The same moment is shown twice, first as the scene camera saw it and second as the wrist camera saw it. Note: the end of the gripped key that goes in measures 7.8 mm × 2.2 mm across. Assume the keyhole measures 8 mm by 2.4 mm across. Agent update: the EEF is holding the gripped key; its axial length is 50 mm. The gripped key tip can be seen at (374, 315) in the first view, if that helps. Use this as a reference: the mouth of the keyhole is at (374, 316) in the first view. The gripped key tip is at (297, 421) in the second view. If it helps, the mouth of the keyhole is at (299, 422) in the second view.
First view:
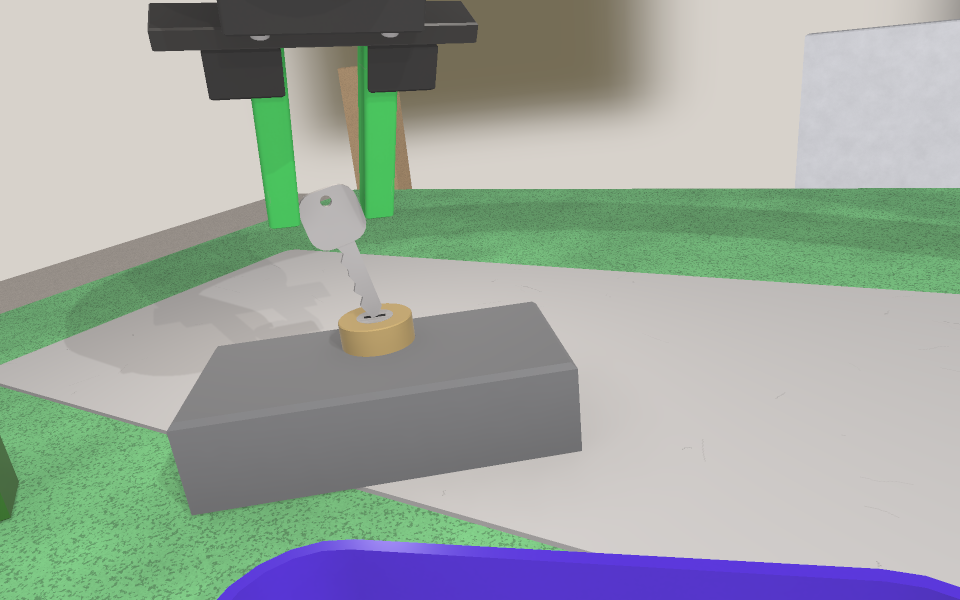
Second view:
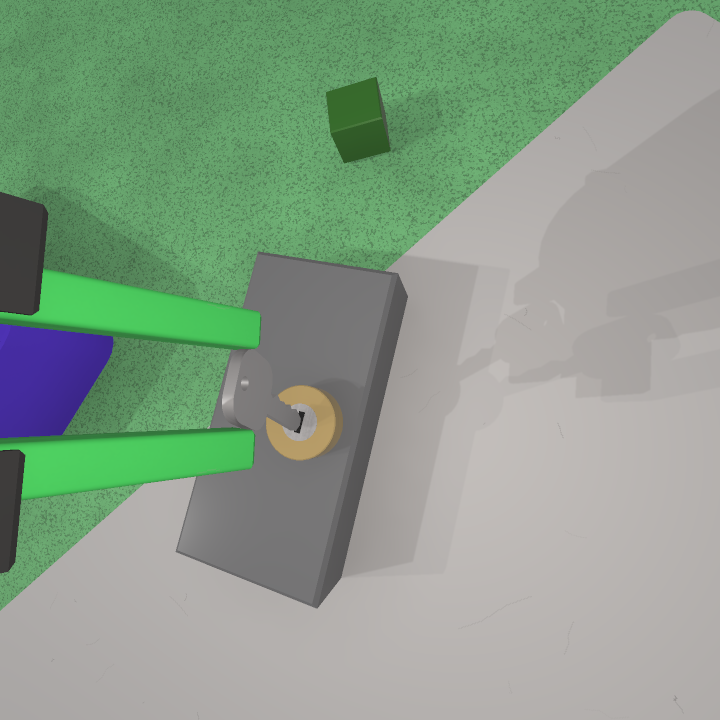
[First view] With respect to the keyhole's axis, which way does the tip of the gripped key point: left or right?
right

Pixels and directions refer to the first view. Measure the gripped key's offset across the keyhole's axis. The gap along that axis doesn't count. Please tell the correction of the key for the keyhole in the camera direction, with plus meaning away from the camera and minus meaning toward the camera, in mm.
+0.6 mm

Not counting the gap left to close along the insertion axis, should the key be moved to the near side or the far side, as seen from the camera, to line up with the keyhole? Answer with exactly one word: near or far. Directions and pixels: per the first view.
far

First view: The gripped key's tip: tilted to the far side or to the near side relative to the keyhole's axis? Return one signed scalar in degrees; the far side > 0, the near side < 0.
0

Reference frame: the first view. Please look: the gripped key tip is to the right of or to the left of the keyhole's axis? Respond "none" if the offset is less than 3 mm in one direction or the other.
none

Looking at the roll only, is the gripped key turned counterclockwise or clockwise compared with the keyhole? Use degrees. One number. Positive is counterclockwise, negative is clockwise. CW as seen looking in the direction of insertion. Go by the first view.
+11

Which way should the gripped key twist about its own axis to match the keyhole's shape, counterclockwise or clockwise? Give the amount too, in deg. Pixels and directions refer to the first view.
clockwise, 11°
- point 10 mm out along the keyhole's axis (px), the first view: (370, 291)
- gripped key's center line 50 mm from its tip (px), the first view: (321, 190)
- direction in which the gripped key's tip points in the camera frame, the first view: [0.31, 0.87, 0.37]
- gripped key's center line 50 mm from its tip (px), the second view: (232, 378)
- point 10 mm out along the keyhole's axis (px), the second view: (288, 422)
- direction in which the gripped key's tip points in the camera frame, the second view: [0.20, 0.36, 0.91]
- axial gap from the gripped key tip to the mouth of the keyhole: 0.4 mm
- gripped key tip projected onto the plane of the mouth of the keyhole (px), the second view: (298, 421)
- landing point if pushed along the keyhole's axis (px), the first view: (374, 316)

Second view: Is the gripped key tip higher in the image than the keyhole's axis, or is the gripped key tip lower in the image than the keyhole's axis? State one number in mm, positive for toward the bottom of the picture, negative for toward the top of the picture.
-0.1
